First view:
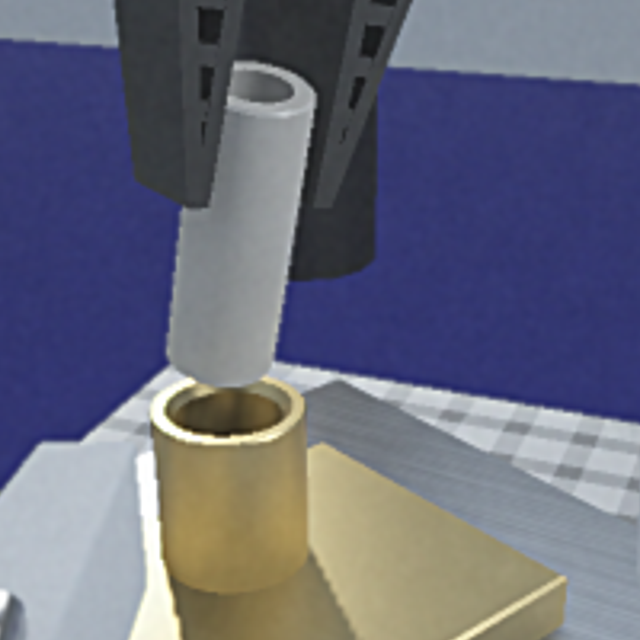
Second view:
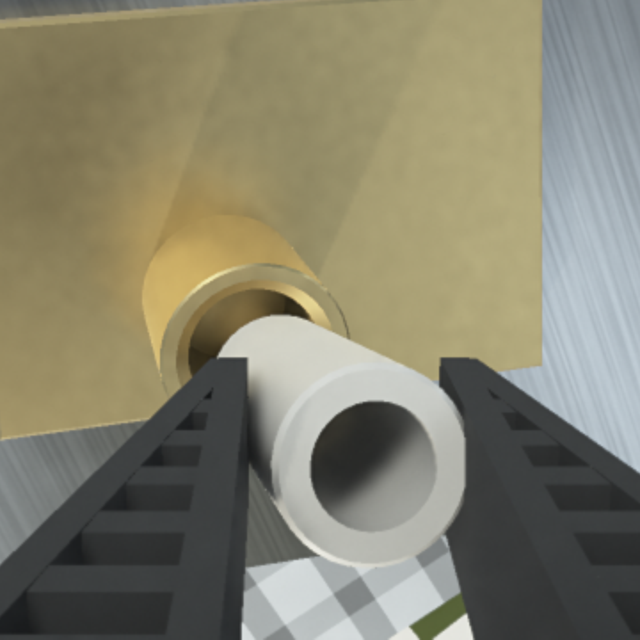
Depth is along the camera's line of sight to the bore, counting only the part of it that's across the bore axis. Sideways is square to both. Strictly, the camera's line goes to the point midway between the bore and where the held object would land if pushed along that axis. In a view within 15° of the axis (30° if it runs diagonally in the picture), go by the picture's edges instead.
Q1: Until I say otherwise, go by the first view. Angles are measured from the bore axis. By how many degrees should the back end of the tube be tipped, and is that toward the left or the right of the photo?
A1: 9°, toward the left.

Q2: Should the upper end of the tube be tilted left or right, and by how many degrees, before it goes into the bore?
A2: Left, 9 degrees

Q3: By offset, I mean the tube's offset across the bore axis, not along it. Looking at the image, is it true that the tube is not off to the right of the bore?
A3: Yes

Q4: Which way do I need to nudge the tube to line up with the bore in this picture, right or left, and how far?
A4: Right, 1 mm

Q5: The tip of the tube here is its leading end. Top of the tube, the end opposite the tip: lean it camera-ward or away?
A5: Away

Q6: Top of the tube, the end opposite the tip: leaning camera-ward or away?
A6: Camera-ward

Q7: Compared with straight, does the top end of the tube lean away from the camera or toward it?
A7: toward

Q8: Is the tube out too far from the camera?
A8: No

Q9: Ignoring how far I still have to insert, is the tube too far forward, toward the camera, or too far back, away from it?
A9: It's too far forward.

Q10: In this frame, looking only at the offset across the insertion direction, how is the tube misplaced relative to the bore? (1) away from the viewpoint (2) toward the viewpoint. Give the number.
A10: 2
